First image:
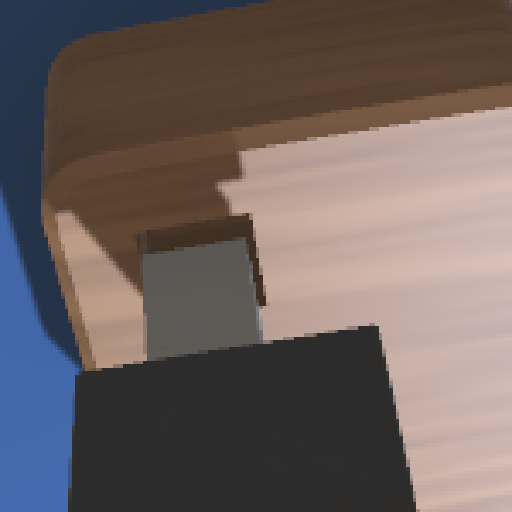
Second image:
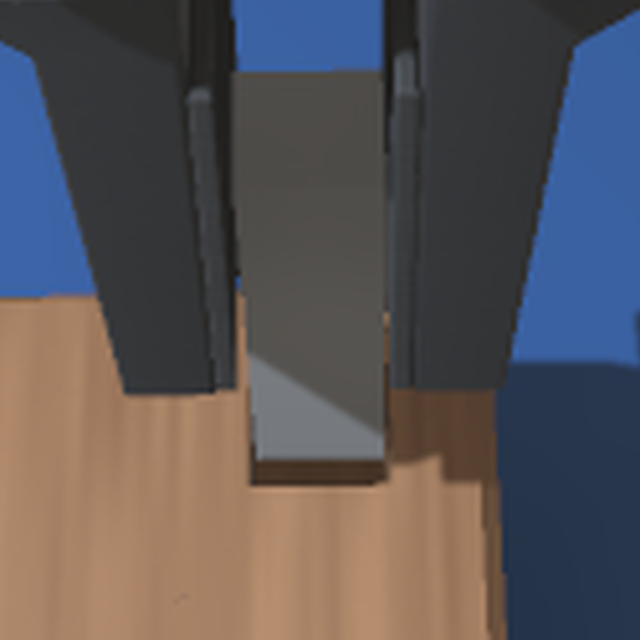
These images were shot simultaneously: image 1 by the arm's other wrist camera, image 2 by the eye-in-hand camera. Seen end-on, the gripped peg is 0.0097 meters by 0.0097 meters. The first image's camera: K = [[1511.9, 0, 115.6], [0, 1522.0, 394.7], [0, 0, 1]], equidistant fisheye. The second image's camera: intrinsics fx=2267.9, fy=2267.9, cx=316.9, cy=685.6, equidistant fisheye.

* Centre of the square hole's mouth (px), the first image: [202, 270]
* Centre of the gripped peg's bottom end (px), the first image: [202, 288]
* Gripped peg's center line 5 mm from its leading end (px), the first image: [205, 321]
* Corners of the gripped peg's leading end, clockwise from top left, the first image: [141, 255], [245, 237], [260, 319], [161, 336]
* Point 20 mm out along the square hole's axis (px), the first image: [215, 408]
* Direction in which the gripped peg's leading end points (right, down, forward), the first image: [-0.01, -0.65, 0.76]
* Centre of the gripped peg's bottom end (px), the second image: [319, 403]
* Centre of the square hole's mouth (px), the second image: [319, 424]
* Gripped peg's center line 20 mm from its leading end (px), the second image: [313, 254]
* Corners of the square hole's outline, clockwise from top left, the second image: [249, 366], [388, 363], [392, 484], [248, 487]
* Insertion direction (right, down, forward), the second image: [0.02, 0.41, 0.91]
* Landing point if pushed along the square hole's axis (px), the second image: [319, 422]
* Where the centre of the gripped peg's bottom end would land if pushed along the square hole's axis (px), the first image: [200, 270]
